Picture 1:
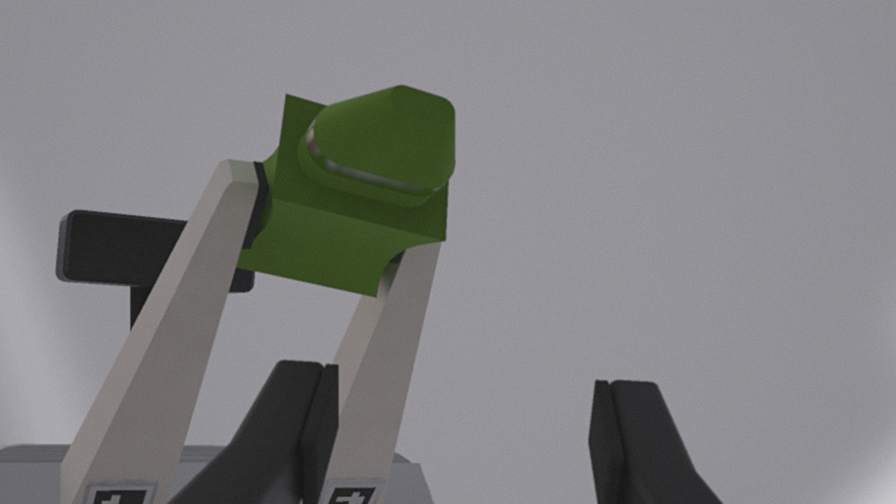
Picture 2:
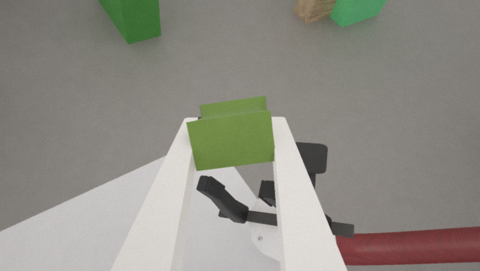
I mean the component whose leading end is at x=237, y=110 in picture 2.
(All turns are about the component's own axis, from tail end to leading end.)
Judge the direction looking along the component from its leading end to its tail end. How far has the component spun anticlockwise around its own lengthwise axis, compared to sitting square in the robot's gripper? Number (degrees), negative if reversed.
-7.7
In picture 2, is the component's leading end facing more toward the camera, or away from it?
away
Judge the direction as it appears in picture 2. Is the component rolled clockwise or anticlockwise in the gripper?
anticlockwise
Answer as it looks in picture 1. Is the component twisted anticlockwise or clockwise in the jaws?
clockwise
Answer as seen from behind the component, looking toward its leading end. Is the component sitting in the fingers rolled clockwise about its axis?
no
